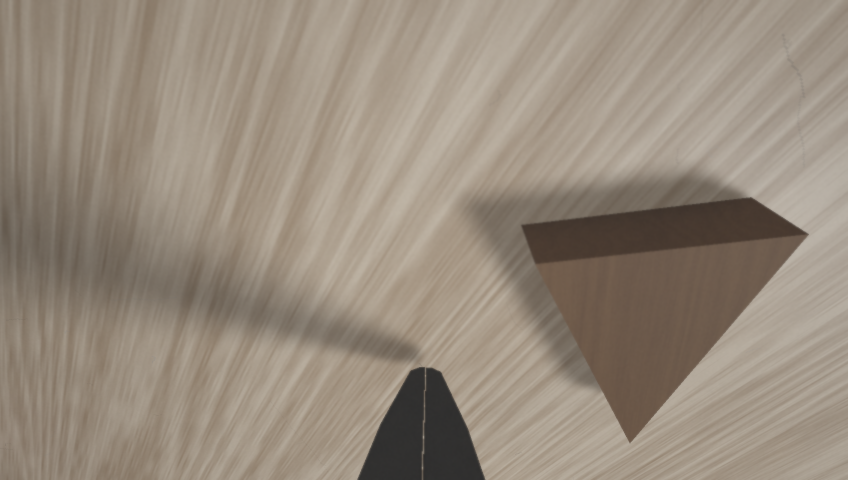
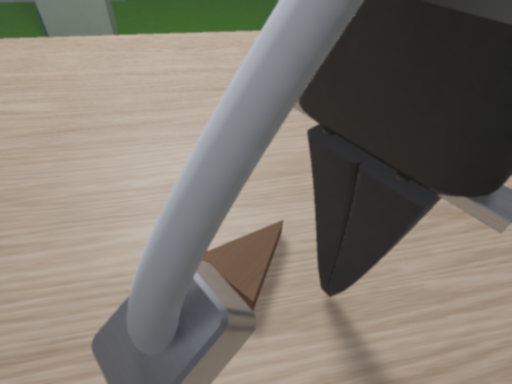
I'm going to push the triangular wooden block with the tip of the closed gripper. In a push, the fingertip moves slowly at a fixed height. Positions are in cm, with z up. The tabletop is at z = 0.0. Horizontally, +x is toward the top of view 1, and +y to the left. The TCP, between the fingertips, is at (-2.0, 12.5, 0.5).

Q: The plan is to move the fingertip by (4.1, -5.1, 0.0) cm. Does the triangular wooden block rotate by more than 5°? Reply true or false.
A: true

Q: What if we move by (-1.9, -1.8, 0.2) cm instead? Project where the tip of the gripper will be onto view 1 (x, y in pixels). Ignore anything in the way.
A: (485, 421)

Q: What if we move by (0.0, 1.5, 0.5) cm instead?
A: (370, 386)

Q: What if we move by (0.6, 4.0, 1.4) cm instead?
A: (263, 399)
